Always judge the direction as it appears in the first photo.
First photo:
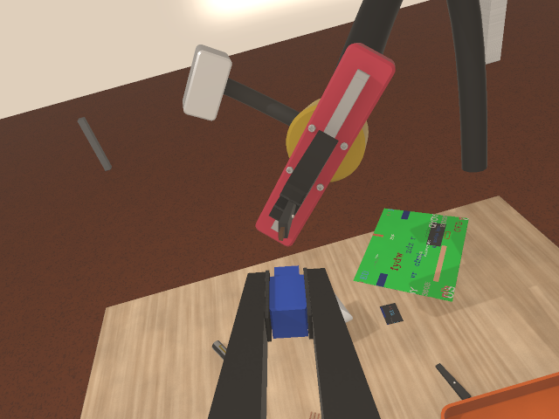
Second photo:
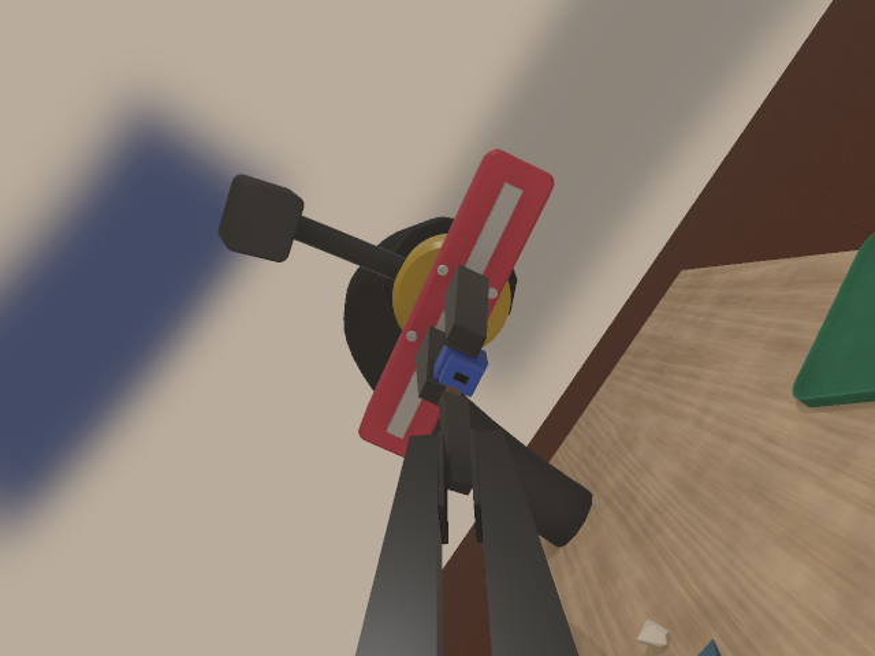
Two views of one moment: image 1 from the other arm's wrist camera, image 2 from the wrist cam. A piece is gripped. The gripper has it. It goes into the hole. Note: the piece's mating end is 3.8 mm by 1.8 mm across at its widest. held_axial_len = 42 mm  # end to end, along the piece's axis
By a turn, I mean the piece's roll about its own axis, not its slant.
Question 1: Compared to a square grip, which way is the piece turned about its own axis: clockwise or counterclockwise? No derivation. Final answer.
Counterclockwise

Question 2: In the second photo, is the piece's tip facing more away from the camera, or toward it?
Away

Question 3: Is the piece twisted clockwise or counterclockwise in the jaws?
Counterclockwise
